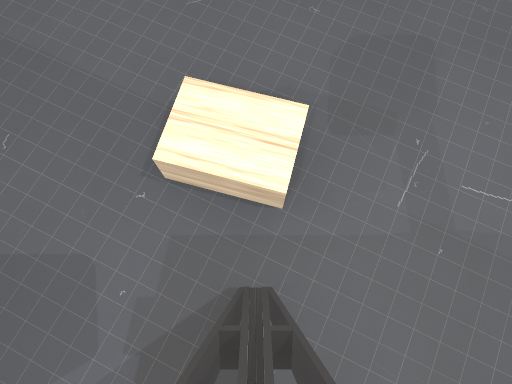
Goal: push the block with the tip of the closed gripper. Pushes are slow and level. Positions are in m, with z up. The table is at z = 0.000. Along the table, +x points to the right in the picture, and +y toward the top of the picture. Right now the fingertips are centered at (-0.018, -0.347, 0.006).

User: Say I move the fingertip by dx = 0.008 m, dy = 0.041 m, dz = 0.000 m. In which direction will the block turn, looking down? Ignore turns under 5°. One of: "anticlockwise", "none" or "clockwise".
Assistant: anticlockwise

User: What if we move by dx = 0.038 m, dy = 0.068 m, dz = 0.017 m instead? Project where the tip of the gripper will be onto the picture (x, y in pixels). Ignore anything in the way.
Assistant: (365, 89)
